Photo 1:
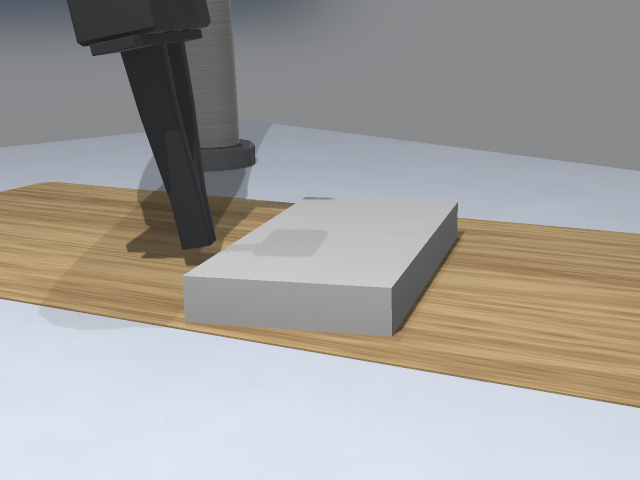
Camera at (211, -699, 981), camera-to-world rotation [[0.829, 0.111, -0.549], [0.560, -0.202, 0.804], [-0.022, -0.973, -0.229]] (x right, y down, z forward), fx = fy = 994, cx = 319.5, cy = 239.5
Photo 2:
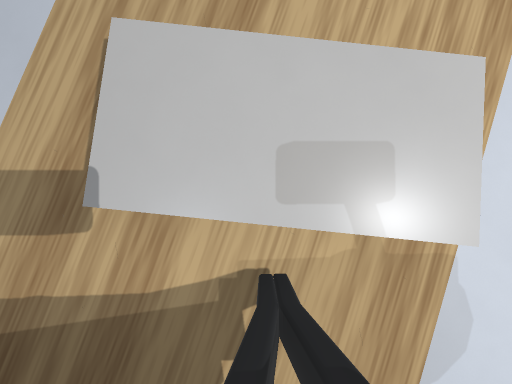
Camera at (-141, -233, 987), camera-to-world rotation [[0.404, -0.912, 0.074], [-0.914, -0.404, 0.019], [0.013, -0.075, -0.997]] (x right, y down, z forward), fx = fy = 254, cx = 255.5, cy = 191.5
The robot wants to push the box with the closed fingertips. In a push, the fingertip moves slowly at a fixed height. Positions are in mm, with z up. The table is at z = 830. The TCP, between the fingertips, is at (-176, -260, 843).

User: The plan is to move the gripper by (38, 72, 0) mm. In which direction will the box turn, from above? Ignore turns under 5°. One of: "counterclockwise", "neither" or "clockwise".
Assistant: clockwise
